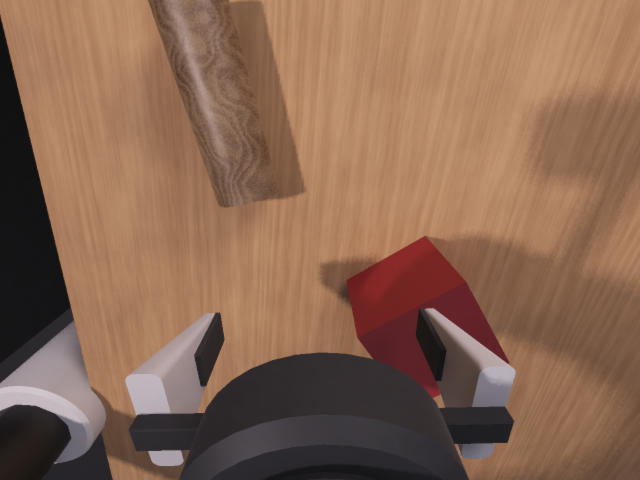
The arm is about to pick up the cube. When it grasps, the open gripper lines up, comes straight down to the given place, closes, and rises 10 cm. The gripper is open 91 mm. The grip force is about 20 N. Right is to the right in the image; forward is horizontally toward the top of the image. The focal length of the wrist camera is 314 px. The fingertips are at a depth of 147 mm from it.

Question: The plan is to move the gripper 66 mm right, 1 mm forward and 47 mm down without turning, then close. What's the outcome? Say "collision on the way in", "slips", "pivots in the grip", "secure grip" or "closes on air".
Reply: slips

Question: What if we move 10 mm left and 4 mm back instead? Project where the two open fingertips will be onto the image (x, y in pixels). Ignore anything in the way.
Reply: (202, 332) and (394, 328)
